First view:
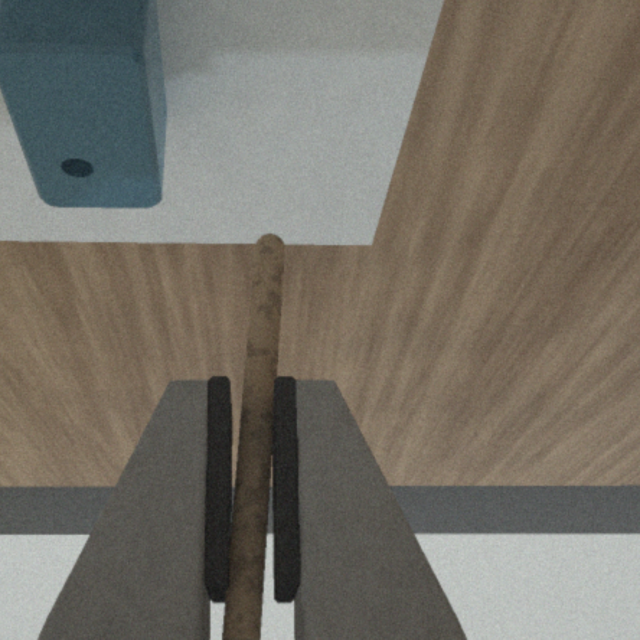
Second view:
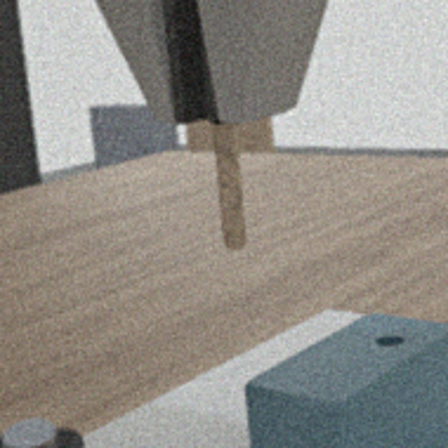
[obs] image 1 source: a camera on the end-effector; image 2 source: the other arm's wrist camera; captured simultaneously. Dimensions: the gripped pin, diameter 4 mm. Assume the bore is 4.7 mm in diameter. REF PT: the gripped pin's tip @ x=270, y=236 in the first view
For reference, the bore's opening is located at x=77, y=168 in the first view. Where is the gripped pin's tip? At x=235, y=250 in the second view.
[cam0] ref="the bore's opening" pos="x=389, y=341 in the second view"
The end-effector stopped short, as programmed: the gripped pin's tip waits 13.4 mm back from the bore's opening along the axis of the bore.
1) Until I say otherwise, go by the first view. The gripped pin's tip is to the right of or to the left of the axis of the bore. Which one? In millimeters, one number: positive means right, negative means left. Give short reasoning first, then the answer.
Tip at x=270, y=236, bore at x=77, y=168
Gap along the axis ≈ 13.4 mm
Pushed straight in, it lands at x=269, y=154
Its miss has a component of 191.6 px right
Scale that way ≈ 7.02 px/mm
Offset = 191.6 / 7.02 = 27.3 mm
Final answer: 27.3
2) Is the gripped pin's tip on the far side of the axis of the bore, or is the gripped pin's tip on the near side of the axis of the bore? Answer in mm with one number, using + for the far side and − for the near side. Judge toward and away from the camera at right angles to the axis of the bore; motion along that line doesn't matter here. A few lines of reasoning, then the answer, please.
The first view: tip at x=270, y=236, bore at x=77, y=168
The second view: tip at x=235, y=250, bore at x=389, y=341
Let g be the gap along the axis, d the offset away from the first view's camera, and s the offset to the right in the first view
s ≈ 27.3 mm
In the first view it looks 5.5 mm out along the axis: 0.82 g + 0.56 d - 0.07 s = 5.5
In the second view it looks -25.1 mm across the axis (right is positive): 0.63 d - 0.77 s = -25.1
Solving: g = 13.5 mm, d = -6.5 mm
Final answer: -6.5
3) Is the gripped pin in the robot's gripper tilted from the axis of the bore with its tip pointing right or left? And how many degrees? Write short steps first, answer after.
Tip at x=270, y=236
30 mm back along its center line: x=255, y=449
If it were straight, that would be at x=273, y=454
The difference has a component of 19.9 px left
At about 8.46 px/mm, that's 19.9 / 8.46 = 2.4 mm
Its rear end leans asin(2.4 / 30) = 5° that way, so its tip points right
Final answer: 5° right
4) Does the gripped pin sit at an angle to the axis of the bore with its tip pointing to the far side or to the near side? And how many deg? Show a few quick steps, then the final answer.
Tip at x=270, y=236
30 mm back along its center line: x=255, y=449
If it were straight, that would be at x=273, y=454
The difference has a component of 4.4 px to the near side
At about 2.66 px/mm, that's 4.4 / 2.66 = 1.7 mm
Its rear end leans asin(1.7 / 30) = 3° that way, so its tip points to the far side
Final answer: 3° to the far side
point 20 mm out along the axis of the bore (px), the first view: x=63, y=290
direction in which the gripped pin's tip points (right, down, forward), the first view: [0.07, -0.86, 0.51]
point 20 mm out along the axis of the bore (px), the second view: x=379, y=219
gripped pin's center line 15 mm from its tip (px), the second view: x=228, y=167
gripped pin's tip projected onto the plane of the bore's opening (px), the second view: x=243, y=325
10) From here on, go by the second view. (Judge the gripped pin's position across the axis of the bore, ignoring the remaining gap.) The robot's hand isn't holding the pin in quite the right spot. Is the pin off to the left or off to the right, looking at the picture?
It's off to the left.
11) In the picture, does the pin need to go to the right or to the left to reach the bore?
It needs to go to the right.
